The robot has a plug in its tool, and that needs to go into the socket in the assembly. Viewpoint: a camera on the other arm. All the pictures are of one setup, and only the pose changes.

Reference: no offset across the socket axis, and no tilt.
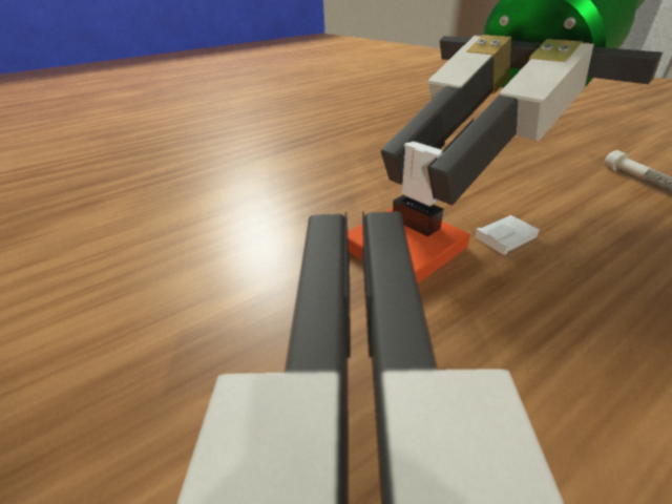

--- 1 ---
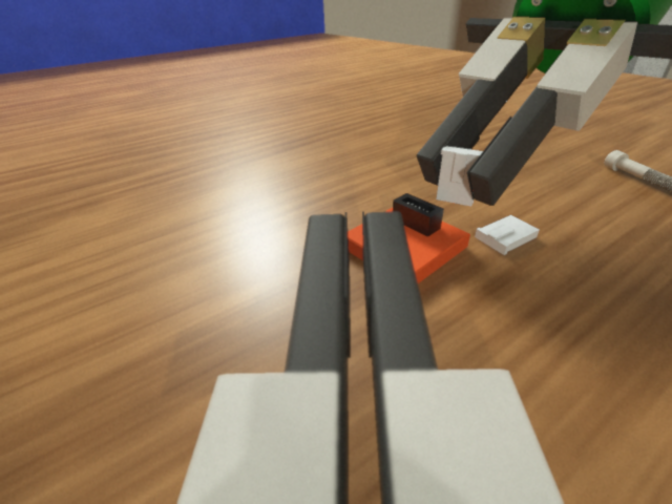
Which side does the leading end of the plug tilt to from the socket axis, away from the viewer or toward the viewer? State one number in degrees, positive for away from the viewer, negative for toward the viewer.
0.0

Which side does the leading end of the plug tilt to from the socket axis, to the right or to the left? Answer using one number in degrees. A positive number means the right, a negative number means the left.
0.0

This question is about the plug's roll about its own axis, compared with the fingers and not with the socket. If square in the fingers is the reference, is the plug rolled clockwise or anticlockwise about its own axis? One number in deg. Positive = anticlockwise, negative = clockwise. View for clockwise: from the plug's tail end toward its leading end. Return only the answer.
20.5
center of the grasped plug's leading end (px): [454, 201]
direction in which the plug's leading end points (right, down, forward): [0.04, 0.80, 0.61]

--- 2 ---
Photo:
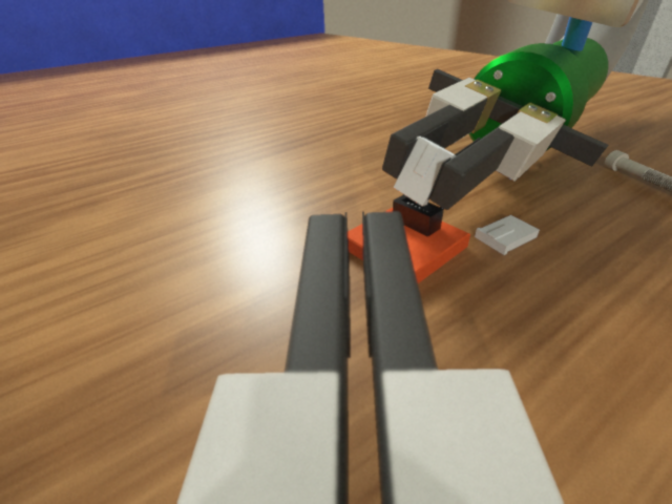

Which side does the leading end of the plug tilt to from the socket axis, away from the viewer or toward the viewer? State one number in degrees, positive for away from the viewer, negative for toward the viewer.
-12.7

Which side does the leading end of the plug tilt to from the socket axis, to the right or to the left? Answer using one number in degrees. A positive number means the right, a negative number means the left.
-22.6

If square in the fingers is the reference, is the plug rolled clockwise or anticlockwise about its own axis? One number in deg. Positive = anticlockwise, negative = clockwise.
0.0
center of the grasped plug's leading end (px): [409, 196]
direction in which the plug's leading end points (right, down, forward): [-0.38, 0.80, 0.46]

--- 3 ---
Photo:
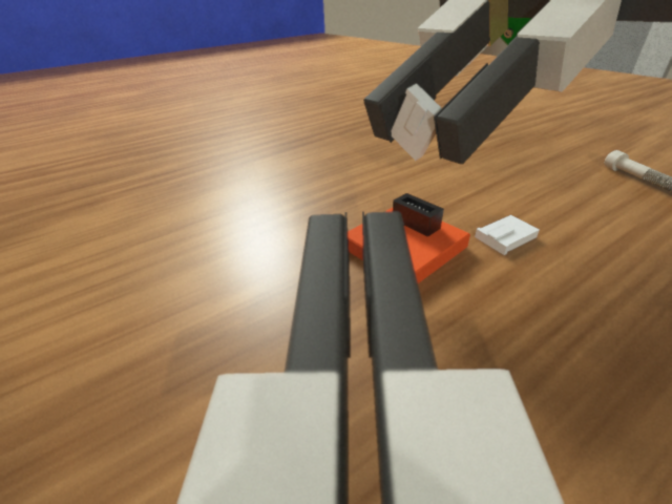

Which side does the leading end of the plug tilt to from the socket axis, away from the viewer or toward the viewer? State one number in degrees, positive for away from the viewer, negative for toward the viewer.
28.3

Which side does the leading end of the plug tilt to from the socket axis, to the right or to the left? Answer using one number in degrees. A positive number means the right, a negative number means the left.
-16.6

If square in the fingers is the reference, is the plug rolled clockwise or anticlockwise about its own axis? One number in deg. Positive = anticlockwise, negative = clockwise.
-3.5
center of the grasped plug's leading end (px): [406, 145]
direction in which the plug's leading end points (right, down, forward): [-0.15, 0.37, 0.92]

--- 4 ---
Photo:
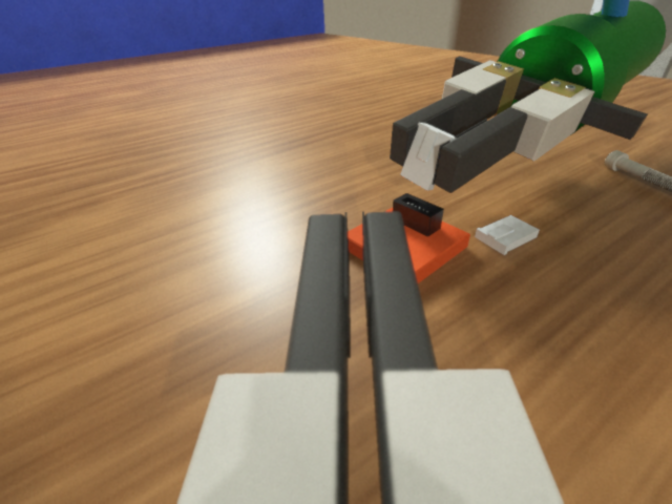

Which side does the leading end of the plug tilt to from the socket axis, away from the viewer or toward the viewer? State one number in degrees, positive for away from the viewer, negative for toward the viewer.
-9.1

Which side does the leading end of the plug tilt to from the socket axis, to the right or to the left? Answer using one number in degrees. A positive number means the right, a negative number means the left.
-16.3

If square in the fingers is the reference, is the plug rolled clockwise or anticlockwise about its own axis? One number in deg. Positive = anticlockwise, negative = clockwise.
0.0
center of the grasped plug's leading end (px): [416, 182]
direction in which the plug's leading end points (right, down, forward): [-0.27, 0.82, 0.51]

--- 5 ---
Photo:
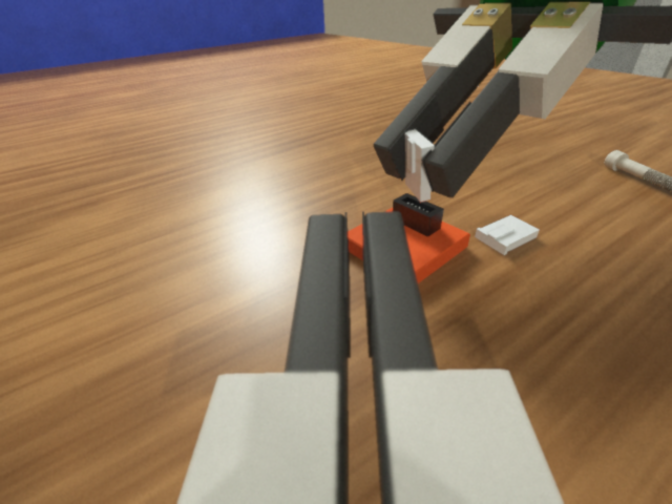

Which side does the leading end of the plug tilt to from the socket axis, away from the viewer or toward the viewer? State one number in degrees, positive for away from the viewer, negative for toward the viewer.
4.0

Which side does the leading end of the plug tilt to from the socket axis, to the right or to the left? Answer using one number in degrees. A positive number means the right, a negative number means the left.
4.3

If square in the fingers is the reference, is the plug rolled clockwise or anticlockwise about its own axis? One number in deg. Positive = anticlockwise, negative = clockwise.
-27.7
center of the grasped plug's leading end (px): [417, 191]
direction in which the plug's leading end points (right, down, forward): [0.13, 0.76, 0.64]
